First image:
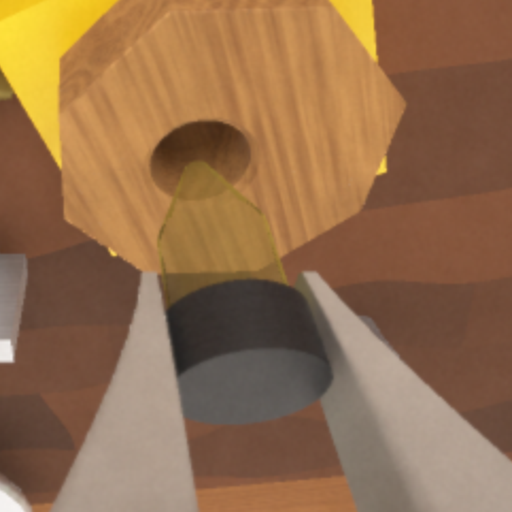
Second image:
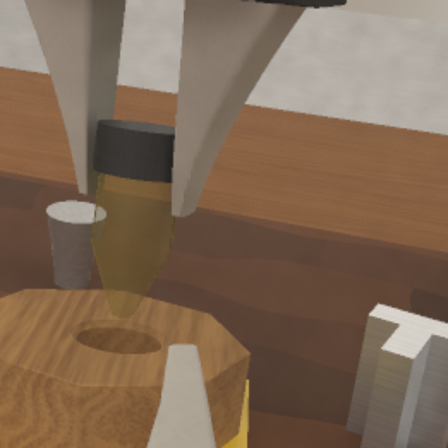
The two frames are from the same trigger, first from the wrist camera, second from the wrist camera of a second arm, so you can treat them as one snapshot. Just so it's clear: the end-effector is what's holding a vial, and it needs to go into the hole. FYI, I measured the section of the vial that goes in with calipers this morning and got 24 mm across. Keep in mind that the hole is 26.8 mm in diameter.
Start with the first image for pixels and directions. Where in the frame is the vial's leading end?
(196, 170)
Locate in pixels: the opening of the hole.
(200, 167)
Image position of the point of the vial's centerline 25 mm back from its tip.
(214, 249)
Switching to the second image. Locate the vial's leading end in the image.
(121, 315)
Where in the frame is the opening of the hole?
(119, 336)
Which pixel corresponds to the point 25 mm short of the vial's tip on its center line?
(132, 235)
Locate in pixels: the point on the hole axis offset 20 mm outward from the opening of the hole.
(126, 275)
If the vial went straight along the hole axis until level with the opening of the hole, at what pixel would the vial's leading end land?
(118, 344)
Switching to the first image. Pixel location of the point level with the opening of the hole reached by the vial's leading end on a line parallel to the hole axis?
(190, 146)
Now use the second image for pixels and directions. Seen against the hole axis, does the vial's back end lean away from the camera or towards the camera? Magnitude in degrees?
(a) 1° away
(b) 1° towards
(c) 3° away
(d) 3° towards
c
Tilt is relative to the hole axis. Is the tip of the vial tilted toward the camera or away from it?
toward
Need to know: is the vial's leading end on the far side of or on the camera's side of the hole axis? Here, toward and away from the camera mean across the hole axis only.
Camera's side
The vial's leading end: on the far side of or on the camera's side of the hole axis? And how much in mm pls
7.7 mm to the camera's side
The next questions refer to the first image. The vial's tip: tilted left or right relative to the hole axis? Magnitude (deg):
1° right
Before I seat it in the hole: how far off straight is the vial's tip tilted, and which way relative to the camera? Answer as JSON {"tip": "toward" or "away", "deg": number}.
{"tip": "toward", "deg": 3}
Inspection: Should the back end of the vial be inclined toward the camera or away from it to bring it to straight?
The back end should be inclined 3° toward the camera.
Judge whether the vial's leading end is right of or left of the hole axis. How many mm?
1.3 mm left
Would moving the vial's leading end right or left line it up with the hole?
Right
